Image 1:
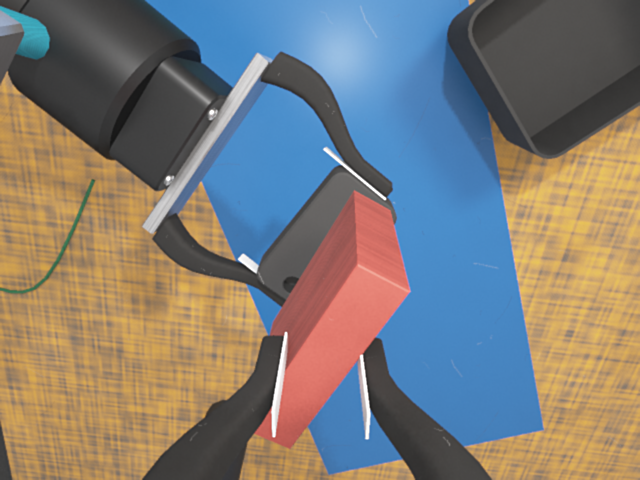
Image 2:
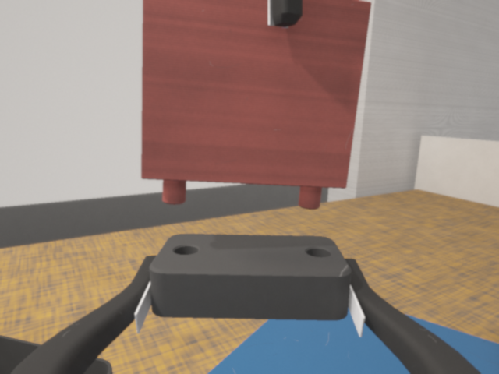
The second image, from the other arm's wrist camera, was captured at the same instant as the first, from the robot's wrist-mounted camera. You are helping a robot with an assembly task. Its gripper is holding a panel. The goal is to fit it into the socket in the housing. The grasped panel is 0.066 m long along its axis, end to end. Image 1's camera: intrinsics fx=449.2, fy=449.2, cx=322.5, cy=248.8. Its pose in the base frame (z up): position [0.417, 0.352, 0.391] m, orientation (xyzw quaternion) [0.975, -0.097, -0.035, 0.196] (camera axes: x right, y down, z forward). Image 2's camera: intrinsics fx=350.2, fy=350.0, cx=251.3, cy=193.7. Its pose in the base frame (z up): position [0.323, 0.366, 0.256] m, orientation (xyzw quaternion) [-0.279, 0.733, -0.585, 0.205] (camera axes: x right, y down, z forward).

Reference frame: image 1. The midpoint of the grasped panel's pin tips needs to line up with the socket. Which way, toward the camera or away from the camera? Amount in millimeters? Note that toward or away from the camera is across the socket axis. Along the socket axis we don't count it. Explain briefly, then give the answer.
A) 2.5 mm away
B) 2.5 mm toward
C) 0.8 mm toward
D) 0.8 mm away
Image 1: leading end at (328, 259), socket at (323, 249)
Image 2: leading end at (243, 204), socket at (252, 250)
Let g be the gap along the axis, d the offset away from image 1's camera, and s the offset to the right in image 1
s ≈ 2.2 mm
In image 1 it looks 4.0 mm out along the axis: 0.38 g + 0.92 d - 0.01 s = 4.0
In image 2 it looks 15.4 mm out along the axis: 0.92 g + 0.23 d + 0.31 s = 15.4
Solving: g = 16.6 mm, d = -2.5 mm
Answer: A
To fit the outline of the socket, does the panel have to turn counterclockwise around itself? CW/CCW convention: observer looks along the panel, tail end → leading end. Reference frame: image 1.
No
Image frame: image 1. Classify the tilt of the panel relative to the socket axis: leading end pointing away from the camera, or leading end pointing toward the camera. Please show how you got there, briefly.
If it were straight, the panel would be seen about 24° from end-on
It's seen about 27° from end-on
Its tail end leans 27 - 24 = 3° away from the camera, so its leading end points toward the camera
Answer: Toward
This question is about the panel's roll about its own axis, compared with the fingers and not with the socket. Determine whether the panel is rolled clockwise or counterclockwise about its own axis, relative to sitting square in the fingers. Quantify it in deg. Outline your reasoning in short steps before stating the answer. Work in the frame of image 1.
Across its leading end, its midline runs from (320, 255) to (336, 263)
Square in the fingers, that would run from (319, 258) to (337, 259)
So it's rolled about 28° clockwise
Answer: 28° clockwise
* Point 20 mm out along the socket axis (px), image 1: (322, 268)
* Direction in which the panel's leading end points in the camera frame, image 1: [0.05, -0.44, 0.90]
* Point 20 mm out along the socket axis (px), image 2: (253, 195)
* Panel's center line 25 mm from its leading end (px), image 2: (249, 131)
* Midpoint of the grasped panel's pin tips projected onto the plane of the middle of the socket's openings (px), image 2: (243, 250)
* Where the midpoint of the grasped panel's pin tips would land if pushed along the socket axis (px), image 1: (329, 244)
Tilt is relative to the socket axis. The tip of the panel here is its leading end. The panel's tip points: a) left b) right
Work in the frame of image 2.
a
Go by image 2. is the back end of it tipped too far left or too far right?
right
